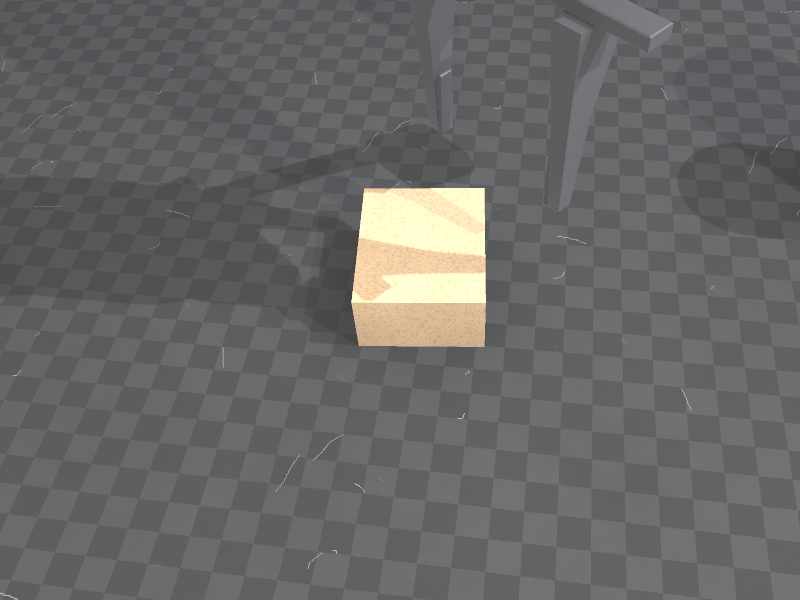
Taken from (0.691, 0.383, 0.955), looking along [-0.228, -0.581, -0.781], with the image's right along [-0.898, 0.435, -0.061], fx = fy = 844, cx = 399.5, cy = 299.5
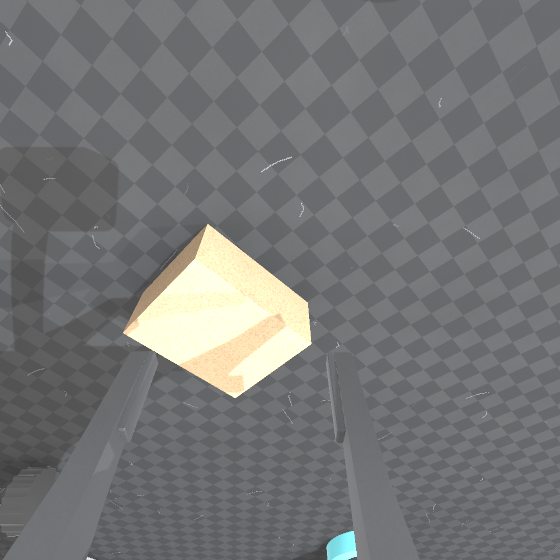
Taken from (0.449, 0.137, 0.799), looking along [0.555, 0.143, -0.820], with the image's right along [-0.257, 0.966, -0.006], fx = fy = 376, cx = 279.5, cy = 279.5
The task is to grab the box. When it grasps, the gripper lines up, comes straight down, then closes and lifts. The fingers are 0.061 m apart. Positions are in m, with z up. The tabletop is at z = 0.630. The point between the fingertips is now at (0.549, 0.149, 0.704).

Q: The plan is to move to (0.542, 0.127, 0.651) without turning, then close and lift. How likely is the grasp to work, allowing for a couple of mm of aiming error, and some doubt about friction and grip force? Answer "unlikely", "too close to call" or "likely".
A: unlikely

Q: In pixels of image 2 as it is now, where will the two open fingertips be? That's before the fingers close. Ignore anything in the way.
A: (140, 252) and (274, 252)
